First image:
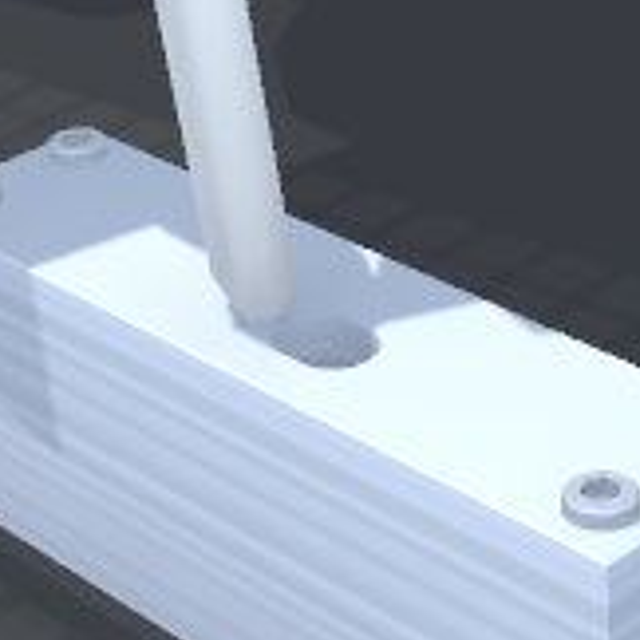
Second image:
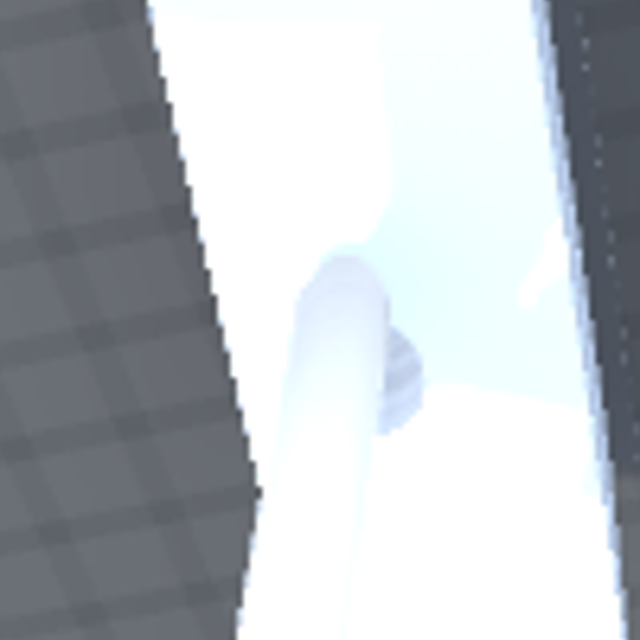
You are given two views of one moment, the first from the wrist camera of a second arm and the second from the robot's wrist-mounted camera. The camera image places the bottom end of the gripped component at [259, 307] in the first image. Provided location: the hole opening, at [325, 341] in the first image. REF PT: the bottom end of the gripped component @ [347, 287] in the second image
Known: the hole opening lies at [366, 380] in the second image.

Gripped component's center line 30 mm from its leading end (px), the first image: [206, 33]
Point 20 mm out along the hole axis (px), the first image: [311, 151]
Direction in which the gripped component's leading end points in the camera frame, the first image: [0.17, 0.83, 0.52]
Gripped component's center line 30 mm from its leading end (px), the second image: [301, 582]
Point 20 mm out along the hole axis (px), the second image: [369, 571]
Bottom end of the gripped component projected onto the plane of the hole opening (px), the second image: [347, 283]
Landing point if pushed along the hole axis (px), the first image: [260, 310]
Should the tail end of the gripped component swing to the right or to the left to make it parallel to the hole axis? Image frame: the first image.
Right
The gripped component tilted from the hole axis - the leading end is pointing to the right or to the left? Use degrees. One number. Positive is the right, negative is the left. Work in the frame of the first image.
+5
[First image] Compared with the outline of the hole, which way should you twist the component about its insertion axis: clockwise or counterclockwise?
Twist it counterclockwise.
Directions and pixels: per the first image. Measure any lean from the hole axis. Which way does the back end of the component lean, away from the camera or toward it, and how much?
Toward the camera, 3 degrees.
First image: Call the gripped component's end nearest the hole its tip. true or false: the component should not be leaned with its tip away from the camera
true
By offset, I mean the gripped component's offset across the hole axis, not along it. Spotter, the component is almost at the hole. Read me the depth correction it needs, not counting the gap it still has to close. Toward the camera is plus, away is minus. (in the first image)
+7 mm
